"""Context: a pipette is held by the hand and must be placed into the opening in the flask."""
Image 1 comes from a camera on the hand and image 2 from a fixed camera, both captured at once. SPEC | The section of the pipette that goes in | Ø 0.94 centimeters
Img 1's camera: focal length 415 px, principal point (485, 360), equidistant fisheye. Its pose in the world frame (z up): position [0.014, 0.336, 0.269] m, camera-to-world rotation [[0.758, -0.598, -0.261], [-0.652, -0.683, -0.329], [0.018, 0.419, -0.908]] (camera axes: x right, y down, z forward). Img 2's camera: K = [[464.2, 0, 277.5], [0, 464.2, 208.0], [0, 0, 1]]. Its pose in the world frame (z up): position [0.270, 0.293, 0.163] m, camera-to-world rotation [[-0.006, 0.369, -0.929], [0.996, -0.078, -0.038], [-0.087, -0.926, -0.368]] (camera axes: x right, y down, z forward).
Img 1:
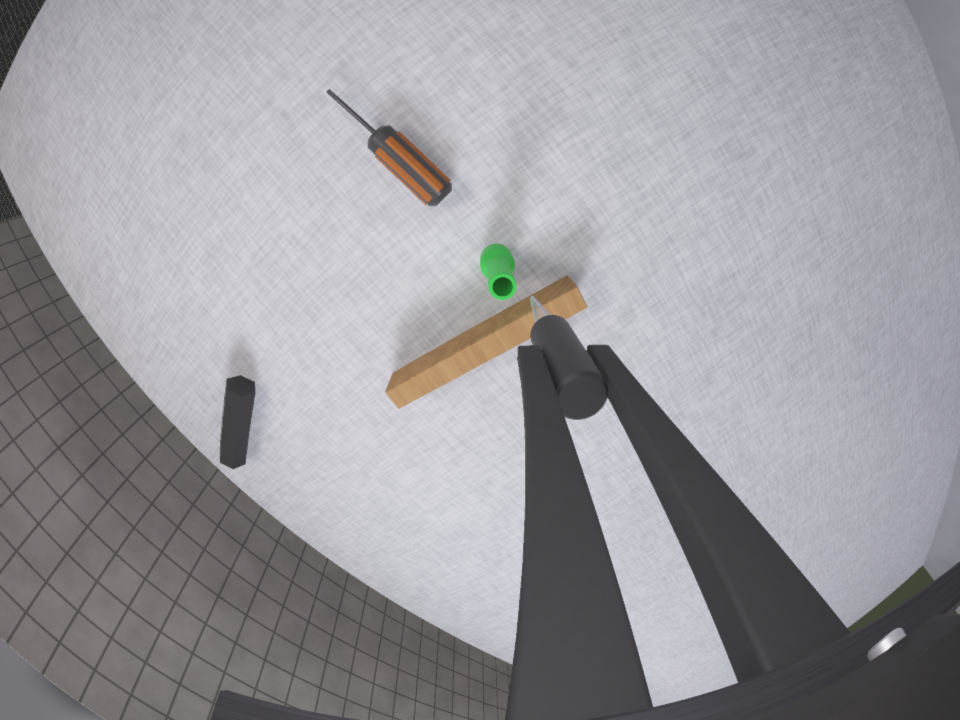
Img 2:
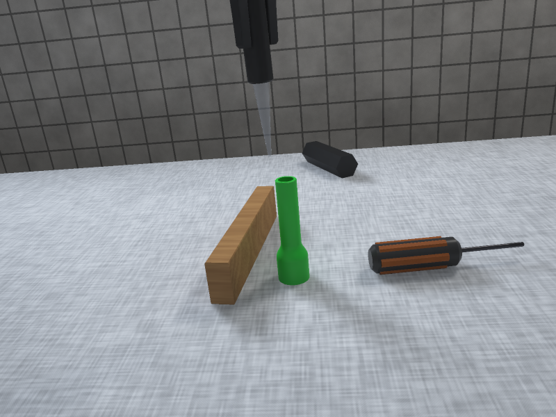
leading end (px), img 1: (532, 297)
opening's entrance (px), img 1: (502, 286)
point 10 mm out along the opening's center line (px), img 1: (503, 292)
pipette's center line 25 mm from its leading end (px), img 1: (541, 316)
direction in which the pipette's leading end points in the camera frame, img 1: [-0.05, -0.43, 0.90]
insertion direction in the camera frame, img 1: [-0.02, -0.42, 0.91]
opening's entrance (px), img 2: (285, 179)
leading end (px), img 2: (269, 156)
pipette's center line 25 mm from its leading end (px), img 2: (264, 114)
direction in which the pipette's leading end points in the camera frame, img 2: [0.11, 0.92, 0.38]
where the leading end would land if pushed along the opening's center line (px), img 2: (272, 184)
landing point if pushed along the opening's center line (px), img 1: (527, 287)
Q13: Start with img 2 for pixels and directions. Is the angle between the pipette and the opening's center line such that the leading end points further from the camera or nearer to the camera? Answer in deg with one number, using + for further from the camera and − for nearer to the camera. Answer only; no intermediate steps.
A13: 1
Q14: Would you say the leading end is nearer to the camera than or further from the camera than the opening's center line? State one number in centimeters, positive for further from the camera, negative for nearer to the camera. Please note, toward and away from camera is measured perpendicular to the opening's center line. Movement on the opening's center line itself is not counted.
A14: -0.88
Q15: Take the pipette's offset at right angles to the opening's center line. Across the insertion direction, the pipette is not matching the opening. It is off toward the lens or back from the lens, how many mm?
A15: Toward the lens, 8.8 mm.
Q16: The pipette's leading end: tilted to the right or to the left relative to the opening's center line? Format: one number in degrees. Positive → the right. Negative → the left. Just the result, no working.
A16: 1
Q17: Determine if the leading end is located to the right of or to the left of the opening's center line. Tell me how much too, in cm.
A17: 0.85 cm left
